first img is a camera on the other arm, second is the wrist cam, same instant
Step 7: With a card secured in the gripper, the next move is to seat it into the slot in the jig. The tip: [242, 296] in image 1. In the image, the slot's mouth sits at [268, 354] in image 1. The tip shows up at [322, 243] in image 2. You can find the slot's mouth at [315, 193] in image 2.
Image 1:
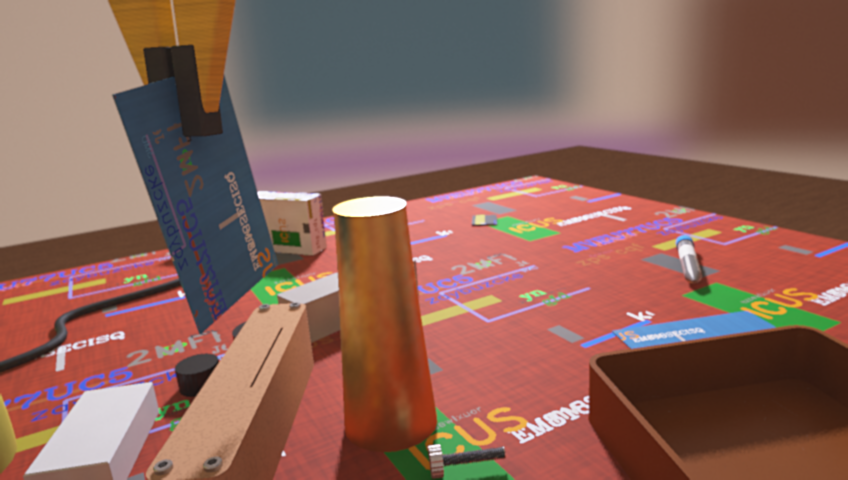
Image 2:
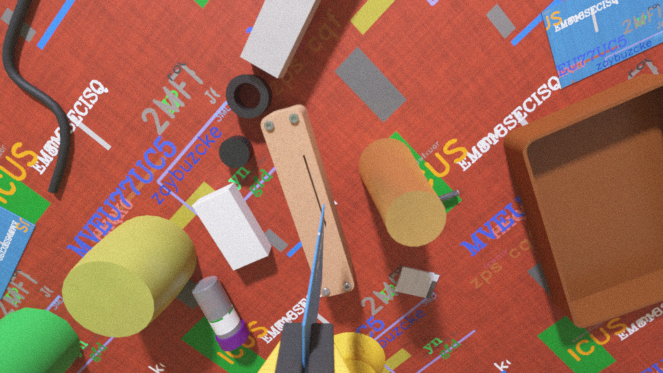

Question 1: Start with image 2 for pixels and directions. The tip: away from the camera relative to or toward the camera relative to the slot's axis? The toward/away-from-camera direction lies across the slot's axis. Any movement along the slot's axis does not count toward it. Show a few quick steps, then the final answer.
Image 2: tip at [322, 243], slot at [315, 193]
Image 1: tip at [242, 296], slot at [268, 354]
Let g be the gap along the axis, d the offset away from image 2's camera, and s the offset to the right in image 2
s ≈ 7.7 mm
In image 2 it looks 28.7 mm out along the axis: 0.33 g + 0.94 d - 0.05 s = 28.7
In image 1 it looks 24.5 mm out along the axis: 0.9 g - 0.34 d - 0.29 s = 24.5
Solving: g = 36.5 mm, d = 18.1 mm
Answer: Away

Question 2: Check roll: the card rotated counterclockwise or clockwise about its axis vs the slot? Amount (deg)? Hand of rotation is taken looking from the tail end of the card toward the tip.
18° clockwise

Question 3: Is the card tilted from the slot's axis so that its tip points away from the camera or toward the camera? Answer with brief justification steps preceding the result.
Tip at [322, 243]
50 mm back along its center line: [313, 306]
If it were straight, that would be at [319, 294]
The difference has a component of 12.4 px away from the camera
At about 1.85 px/mm, that's 12.4 / 1.85 = 6.7 mm
Its tail end leans asin(6.7 / 50) = 8° that way, so its tip points toward the camera
Answer: Toward
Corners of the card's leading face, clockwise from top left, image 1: [201, 332], [275, 266], [276, 266], [203, 332]
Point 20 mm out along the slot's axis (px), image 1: [261, 313]
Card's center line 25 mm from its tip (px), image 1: [224, 239]
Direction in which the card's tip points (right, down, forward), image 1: [0.15, 0.90, 0.40]
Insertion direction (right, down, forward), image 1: [0.07, 0.95, 0.30]
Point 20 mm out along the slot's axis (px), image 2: [314, 203]
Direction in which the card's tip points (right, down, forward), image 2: [0.05, -0.44, 0.90]
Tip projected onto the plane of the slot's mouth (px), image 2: [324, 218]
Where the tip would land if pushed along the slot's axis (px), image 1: [256, 377]
